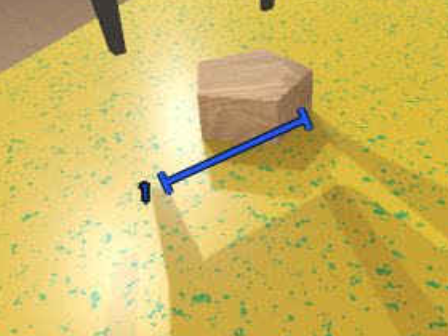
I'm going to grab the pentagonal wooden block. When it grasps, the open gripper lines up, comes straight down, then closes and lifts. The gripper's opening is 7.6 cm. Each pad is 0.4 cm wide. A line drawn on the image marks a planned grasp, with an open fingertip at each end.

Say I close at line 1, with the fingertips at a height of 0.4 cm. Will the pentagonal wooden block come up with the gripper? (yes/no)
no
